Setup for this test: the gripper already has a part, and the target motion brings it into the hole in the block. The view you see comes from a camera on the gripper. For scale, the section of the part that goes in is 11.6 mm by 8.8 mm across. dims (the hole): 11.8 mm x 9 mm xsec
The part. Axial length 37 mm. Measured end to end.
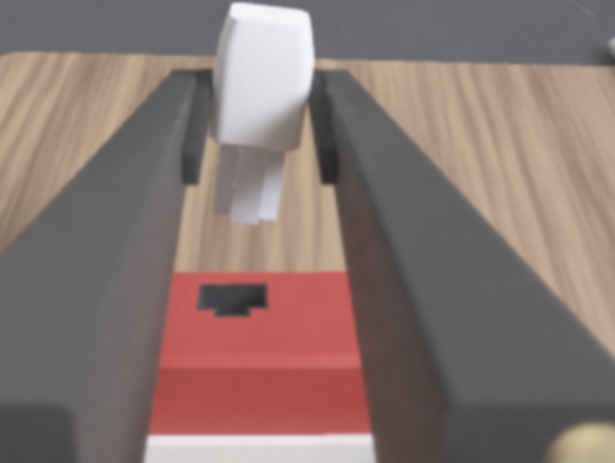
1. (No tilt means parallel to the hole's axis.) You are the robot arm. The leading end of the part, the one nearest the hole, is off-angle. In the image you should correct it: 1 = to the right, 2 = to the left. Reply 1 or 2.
1
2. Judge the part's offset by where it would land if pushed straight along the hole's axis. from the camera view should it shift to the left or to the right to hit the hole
to the left
